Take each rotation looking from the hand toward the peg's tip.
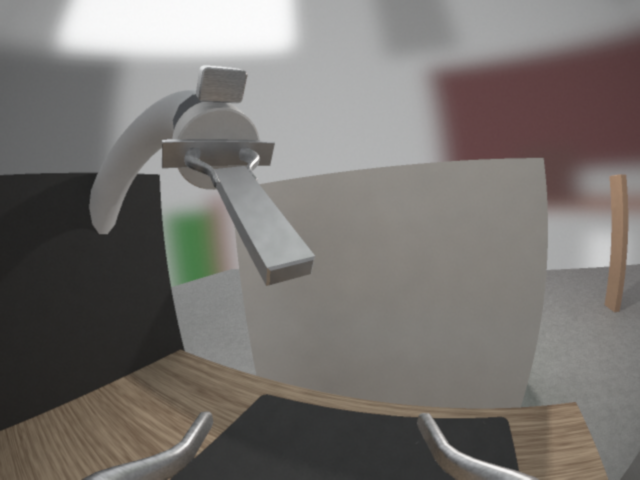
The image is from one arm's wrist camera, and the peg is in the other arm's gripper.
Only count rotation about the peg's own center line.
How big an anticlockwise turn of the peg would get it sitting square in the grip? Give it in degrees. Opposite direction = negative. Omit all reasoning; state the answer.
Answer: 5.5
